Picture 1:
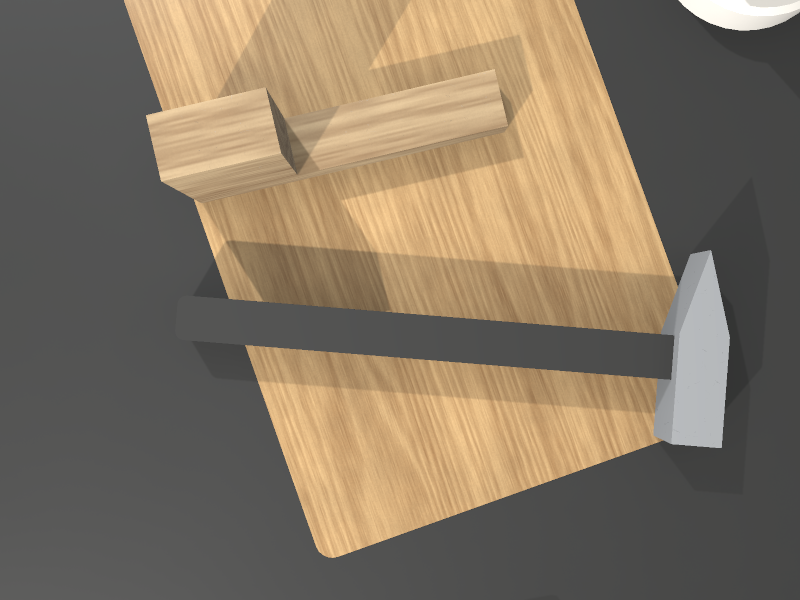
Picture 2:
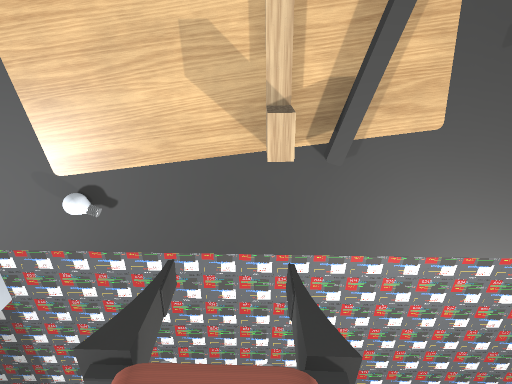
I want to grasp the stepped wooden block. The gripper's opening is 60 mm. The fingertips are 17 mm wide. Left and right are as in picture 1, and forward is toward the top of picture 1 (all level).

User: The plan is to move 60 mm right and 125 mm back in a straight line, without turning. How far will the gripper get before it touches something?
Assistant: All the way
